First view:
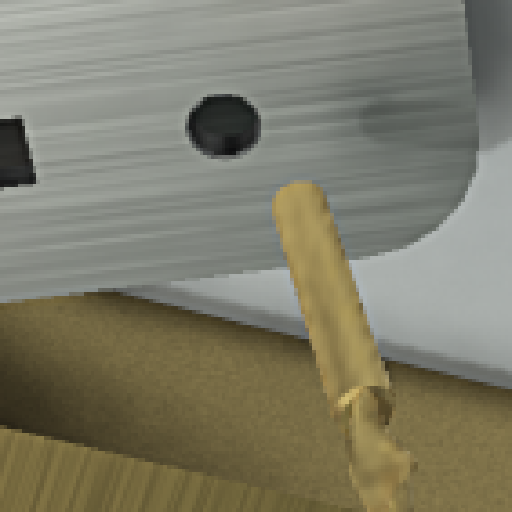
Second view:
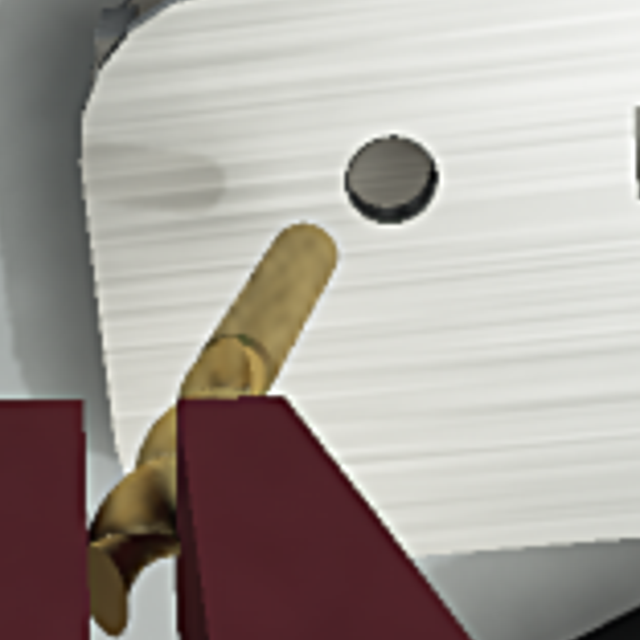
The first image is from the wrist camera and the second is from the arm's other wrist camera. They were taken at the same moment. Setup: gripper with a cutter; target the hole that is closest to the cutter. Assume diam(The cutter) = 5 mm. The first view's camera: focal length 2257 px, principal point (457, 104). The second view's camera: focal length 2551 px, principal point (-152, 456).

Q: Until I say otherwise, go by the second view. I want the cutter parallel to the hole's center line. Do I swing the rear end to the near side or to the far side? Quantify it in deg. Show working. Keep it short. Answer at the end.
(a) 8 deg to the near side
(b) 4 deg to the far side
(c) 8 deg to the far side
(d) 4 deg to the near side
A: Leading end at (304, 254)
50 mm back along its center line: (177, 467)
If it were straight, that would be at (332, 503)
The difference has a component of 56.5 px to the near side
At about 16.59 px/mm, that's 56.5 / 16.59 = 3.4 mm
Its rear end leans asin(3.4 / 50) = 4° that way, so its leading end points to the far side
Answer: b
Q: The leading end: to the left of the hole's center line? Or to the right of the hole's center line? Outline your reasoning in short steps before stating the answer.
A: Leading end at (304, 254), hole at (391, 180)
Gap along the axis ≈ 16.7 mm
Pushed straight in, it lands at (298, 196)
Its miss has a component of 94.0 px left
Scale that way ≈ 12.84 px/mm
Offset = 94.0 / 12.84 = 7.3 mm
Answer: Left
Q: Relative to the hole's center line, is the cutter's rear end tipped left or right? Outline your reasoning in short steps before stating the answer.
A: Leading end at (304, 254)
50 mm back along its center line: (177, 467)
If it were straight, that would be at (332, 503)
The difference has a component of 145.4 px left
At about 18.07 px/mm, that's 145.4 / 18.07 = 8.0 mm
Its rear end leans asin(8.0 / 50) = 9° that way, so its leading end points right
Answer: Left
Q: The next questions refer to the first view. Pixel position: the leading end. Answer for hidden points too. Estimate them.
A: (298, 202)
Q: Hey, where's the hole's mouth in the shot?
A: (224, 127)
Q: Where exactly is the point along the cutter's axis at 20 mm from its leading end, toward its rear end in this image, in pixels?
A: (339, 331)
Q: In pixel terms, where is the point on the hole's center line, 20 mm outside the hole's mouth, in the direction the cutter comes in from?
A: (216, 236)
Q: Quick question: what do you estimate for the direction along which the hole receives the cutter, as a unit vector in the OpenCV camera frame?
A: [-0.06, -0.47, 0.88]
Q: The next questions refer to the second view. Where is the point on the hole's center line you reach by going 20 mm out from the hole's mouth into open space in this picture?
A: (408, 250)
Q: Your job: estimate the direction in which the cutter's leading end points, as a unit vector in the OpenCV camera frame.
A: [0.30, -0.31, 0.90]
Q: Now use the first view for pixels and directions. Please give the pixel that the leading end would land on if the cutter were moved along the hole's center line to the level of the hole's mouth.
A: (299, 113)
